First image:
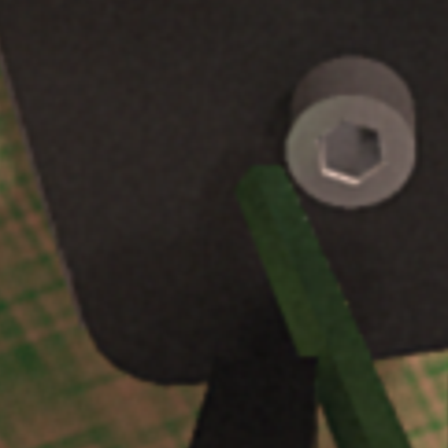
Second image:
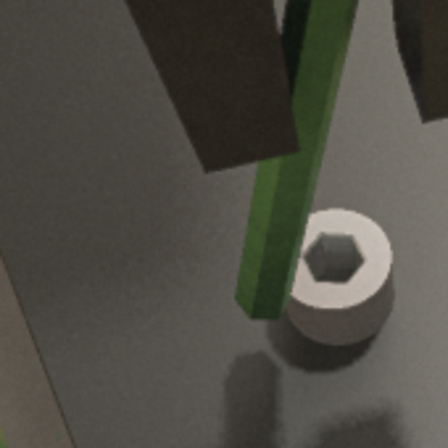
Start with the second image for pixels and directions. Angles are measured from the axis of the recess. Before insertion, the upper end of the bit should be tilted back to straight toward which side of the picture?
Left
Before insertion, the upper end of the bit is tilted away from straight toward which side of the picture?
Right
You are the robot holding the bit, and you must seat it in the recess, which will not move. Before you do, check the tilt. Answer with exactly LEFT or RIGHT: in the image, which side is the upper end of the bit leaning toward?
RIGHT
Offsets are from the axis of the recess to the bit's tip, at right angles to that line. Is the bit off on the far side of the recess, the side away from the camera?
No
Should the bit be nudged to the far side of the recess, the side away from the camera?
Yes
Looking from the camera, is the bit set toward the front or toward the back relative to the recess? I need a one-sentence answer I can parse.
It is set toward the front.
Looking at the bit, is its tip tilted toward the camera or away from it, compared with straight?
toward
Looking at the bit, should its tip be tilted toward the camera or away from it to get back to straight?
away
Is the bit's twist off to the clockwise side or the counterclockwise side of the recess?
counterclockwise
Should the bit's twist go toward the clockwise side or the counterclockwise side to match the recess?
clockwise
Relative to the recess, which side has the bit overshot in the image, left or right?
Left
